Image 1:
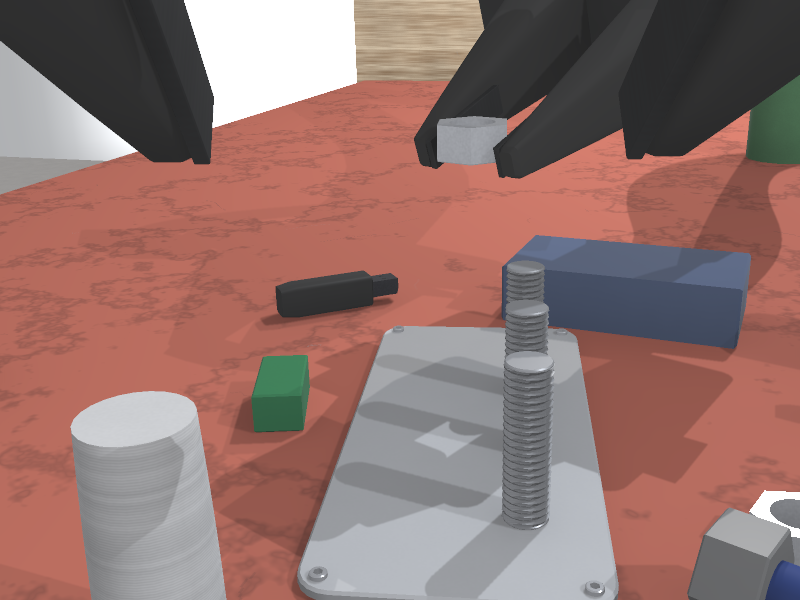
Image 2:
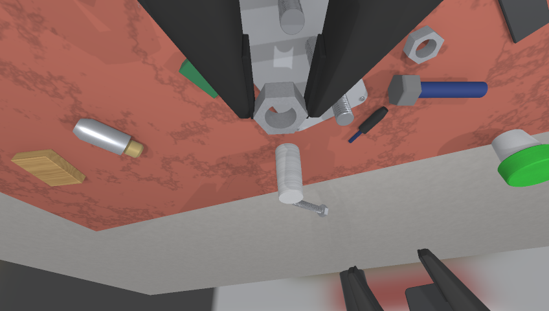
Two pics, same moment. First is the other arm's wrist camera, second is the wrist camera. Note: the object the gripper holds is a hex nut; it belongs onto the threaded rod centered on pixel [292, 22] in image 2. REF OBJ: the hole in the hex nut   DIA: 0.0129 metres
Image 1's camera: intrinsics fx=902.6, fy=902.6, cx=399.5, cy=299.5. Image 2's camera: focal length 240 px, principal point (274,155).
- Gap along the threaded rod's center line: 35.6 mm
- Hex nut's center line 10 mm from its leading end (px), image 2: (280,116)
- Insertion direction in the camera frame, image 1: [0.03, 0.94, 0.34]
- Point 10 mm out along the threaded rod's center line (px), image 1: (526,234)
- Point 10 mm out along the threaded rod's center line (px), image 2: (294,31)
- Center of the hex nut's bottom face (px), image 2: (279,101)
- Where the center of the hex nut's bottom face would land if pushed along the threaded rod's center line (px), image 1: (472,276)
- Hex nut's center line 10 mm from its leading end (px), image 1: (472,122)
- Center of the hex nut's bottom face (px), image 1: (472,158)
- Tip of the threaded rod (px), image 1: (525,265)
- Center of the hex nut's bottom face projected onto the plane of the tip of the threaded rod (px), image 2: (276,59)
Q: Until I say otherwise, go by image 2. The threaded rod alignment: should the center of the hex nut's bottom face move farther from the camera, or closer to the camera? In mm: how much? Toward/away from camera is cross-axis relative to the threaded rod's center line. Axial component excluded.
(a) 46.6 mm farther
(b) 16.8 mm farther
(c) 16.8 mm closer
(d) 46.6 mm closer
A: c
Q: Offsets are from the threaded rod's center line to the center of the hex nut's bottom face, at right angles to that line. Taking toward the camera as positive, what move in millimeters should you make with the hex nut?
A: 16.8 mm
